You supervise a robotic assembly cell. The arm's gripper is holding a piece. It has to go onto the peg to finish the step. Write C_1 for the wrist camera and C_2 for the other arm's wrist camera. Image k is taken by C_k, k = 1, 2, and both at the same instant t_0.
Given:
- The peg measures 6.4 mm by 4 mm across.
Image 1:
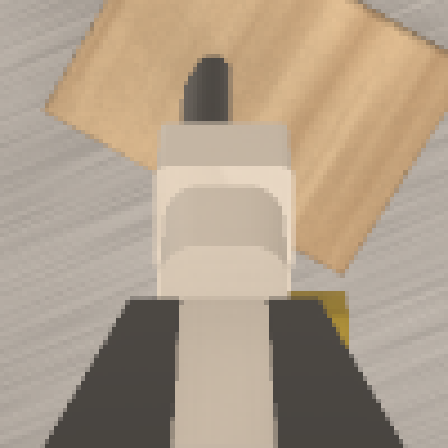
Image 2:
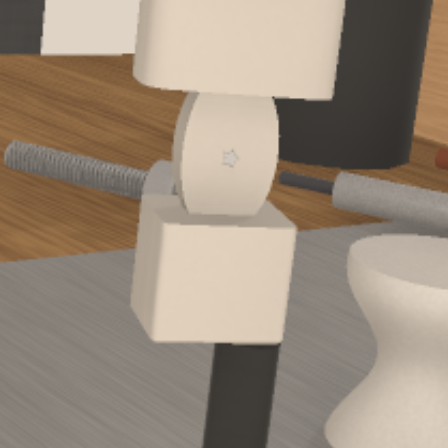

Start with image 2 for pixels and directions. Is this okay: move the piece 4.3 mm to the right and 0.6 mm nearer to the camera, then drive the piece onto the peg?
No. Roll the piece 30° clockwise, as seen from its tail end. Then make that move, and slide it straight on.
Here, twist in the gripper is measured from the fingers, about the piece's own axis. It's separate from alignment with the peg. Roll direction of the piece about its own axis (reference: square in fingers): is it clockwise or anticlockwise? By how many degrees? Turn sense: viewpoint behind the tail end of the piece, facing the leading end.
0°
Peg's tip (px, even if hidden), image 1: (201, 238)
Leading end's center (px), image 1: (224, 196)
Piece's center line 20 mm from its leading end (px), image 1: (224, 290)
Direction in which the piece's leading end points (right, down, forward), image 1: [0.00, -0.21, 0.98]
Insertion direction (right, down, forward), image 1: [0.00, -0.21, 0.98]
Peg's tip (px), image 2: (247, 339)
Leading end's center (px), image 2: (204, 325)
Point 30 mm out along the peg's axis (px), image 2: (286, 33)
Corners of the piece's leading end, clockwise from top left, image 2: (128, 305), (252, 308), (284, 345), (151, 343)
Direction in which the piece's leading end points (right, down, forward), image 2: [-0.13, 0.97, 0.22]
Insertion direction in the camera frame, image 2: [-0.13, 0.97, 0.22]
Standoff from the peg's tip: 0.8 mm
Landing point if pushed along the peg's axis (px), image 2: (203, 332)
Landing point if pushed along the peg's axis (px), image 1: (224, 193)
